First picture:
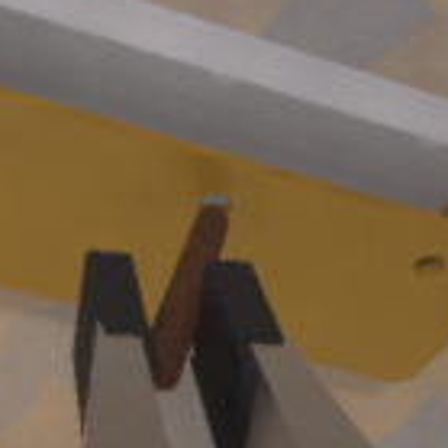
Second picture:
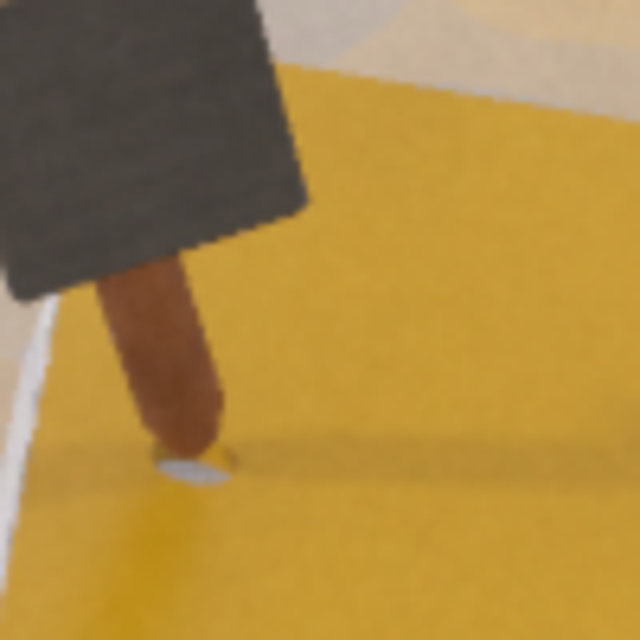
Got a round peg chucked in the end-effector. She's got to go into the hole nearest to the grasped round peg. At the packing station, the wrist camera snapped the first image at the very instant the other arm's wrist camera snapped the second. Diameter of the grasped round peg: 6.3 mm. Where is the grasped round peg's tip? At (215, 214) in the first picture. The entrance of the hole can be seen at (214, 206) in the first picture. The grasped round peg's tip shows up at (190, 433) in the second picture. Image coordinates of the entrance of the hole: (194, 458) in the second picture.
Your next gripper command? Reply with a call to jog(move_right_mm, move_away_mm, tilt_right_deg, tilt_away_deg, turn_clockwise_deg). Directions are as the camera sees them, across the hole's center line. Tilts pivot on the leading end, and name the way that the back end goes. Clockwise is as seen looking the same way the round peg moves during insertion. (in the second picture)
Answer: jog(0.6, 0.4, 15, 28, 0)
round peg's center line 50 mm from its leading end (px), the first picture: (164, 353)
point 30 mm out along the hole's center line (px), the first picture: (238, 347)
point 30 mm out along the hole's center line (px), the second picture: (255, 90)
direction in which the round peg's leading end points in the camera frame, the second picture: [0.15, 0.47, 0.87]
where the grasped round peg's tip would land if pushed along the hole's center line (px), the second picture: (186, 460)
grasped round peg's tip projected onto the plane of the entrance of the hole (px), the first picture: (213, 204)
